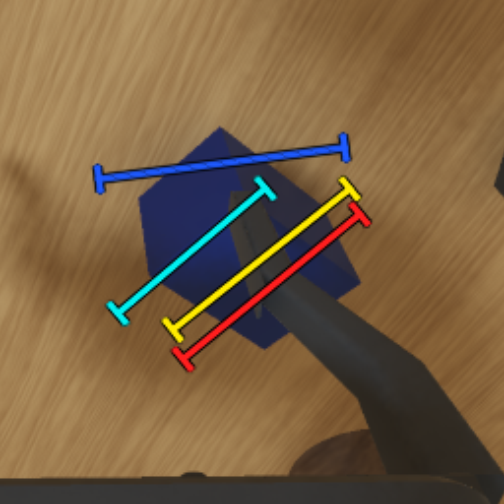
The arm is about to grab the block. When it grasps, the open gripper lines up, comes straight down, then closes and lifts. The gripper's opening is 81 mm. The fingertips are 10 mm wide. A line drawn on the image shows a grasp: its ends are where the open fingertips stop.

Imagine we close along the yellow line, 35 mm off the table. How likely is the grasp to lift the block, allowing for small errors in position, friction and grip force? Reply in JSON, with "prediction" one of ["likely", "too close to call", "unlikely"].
{"prediction": "likely"}
